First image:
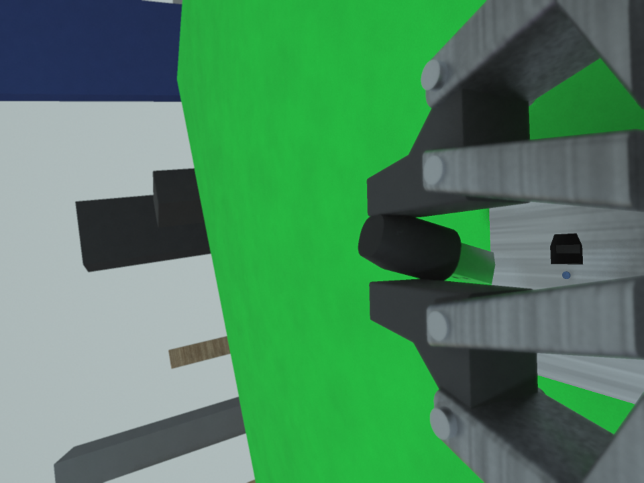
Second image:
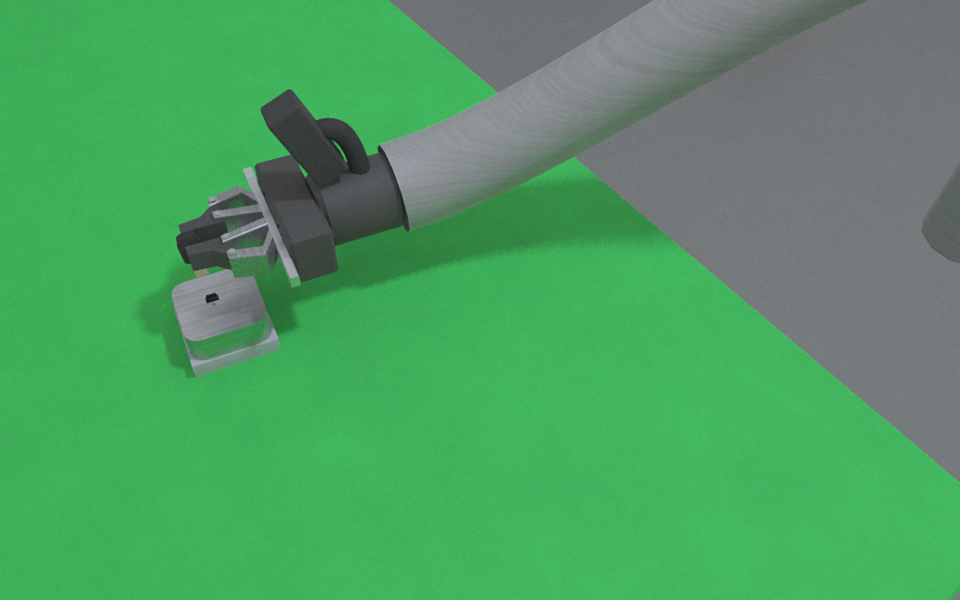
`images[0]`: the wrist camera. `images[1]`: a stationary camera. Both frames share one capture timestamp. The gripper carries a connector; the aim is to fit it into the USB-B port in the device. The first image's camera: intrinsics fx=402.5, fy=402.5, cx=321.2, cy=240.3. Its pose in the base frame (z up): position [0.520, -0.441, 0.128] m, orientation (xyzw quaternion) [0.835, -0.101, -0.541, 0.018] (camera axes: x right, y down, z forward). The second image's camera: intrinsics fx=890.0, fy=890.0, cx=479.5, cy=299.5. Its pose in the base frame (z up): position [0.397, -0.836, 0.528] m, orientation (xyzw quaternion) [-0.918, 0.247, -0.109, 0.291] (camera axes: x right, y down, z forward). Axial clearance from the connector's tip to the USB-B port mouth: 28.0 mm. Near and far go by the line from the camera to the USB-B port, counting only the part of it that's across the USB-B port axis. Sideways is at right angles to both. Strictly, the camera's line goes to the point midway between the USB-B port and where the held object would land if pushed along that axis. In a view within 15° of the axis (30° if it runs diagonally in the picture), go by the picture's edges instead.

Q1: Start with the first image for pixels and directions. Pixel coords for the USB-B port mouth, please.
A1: (565, 249)

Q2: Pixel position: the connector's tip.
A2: (483, 268)

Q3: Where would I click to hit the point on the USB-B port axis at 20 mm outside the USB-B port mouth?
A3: (510, 250)

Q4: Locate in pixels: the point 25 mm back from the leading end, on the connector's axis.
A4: (390, 241)

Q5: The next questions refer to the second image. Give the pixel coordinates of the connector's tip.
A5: (202, 273)

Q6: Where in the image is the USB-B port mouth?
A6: (211, 297)

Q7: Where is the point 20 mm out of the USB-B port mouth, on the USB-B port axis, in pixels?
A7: (205, 277)

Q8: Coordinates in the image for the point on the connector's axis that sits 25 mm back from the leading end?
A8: (187, 241)

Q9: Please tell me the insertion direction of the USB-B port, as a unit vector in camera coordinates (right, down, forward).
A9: [0.00, 0.68, 0.73]

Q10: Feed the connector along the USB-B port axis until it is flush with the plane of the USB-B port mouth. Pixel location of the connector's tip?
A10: (211, 302)

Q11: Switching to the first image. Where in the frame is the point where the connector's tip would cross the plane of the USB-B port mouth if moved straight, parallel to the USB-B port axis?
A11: (562, 264)

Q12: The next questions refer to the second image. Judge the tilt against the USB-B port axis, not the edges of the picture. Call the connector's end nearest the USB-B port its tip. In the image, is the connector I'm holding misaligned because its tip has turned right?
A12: Yes

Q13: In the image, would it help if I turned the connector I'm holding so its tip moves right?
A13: No

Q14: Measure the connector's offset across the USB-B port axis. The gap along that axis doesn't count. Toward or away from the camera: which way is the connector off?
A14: Toward the camera

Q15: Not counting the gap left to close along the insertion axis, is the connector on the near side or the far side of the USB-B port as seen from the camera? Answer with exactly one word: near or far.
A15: near

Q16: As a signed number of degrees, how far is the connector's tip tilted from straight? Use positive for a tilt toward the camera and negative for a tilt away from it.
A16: +15°

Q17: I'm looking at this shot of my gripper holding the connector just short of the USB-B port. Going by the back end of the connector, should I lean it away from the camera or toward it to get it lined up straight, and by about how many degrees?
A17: Toward the camera, 15°

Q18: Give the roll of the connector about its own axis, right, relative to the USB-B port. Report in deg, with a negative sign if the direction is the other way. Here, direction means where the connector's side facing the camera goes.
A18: 0

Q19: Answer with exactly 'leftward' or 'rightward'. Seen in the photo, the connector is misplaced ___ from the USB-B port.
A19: leftward
